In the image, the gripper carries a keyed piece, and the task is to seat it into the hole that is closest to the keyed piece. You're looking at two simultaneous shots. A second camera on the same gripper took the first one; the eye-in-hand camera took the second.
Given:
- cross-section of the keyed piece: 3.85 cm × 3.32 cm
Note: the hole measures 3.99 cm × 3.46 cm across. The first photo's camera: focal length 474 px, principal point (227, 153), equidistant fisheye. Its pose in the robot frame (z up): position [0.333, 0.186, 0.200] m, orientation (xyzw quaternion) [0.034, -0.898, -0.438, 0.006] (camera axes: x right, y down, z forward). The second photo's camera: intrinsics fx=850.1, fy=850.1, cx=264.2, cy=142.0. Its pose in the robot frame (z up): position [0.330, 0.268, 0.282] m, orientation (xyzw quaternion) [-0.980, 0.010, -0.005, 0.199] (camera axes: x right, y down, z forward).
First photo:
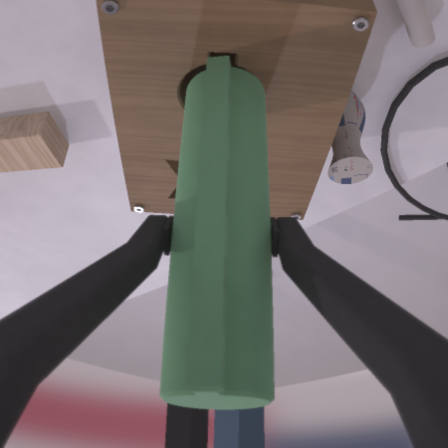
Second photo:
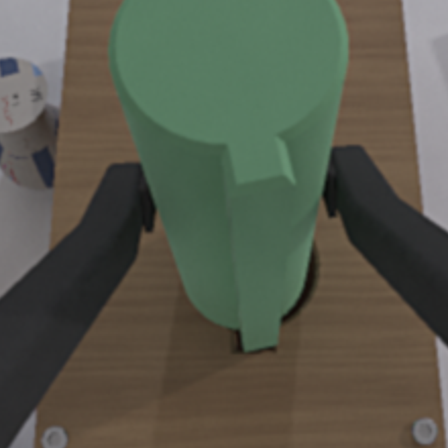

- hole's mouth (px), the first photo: (219, 94)
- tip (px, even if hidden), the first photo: (225, 94)
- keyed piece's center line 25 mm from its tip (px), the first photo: (224, 139)
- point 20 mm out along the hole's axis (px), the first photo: (218, 130)
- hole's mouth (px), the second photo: (252, 265)
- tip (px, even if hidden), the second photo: (243, 268)
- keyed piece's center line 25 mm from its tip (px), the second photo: (242, 242)
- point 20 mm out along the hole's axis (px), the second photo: (252, 244)
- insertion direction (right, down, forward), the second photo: [-0.01, 0.39, 0.92]
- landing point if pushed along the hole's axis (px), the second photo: (243, 268)
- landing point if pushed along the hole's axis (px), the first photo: (225, 93)
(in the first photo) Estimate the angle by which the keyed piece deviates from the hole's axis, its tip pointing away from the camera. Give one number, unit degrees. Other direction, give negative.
0
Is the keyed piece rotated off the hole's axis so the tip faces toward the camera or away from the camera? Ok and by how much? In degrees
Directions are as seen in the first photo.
0°
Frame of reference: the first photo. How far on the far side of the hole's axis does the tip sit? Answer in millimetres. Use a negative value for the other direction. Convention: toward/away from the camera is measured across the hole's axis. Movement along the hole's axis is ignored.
-0.8
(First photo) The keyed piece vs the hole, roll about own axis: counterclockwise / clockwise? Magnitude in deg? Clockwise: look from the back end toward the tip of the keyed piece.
11° counterclockwise
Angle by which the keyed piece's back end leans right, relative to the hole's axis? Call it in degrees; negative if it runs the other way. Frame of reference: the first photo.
0
